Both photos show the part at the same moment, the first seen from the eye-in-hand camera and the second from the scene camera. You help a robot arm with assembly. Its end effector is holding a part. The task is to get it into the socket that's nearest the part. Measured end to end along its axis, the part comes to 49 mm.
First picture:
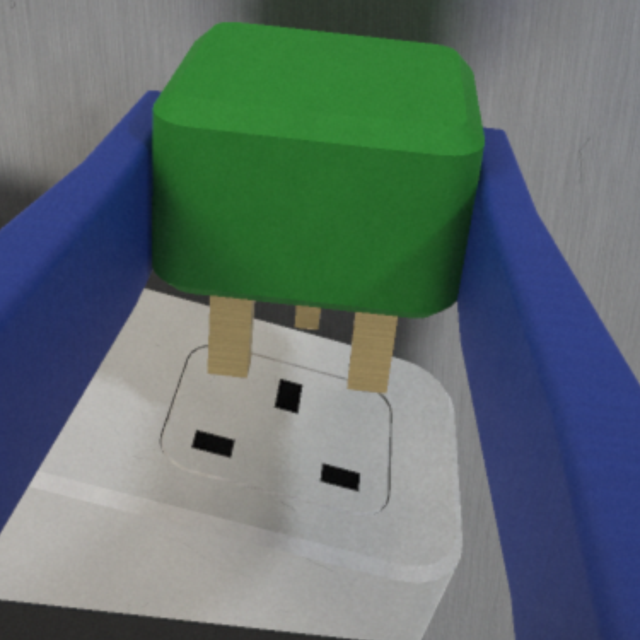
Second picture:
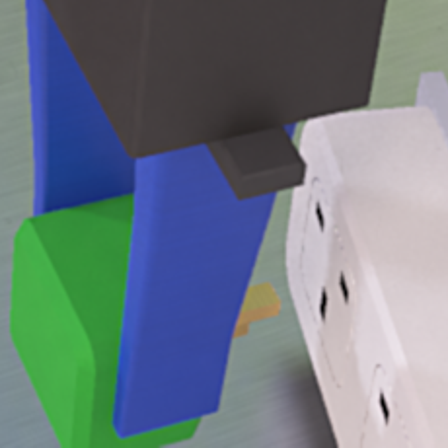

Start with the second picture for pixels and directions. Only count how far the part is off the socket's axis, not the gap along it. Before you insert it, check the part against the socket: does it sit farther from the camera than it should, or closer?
Closer
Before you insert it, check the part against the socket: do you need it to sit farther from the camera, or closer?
Farther
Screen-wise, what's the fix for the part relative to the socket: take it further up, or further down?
Take it further up on the screen.
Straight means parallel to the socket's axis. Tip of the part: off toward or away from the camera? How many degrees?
Away, 8°
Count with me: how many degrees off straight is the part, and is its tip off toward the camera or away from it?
8 degrees, away from the camera.
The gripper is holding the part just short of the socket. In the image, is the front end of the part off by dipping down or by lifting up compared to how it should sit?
up
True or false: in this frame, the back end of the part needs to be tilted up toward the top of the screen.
True
